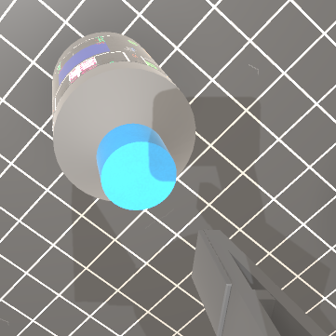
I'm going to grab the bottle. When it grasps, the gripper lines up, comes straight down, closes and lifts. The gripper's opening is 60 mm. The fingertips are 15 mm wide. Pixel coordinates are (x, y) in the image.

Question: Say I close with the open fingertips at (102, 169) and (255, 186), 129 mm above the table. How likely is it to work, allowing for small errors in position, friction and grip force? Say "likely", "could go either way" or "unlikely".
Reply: could go either way
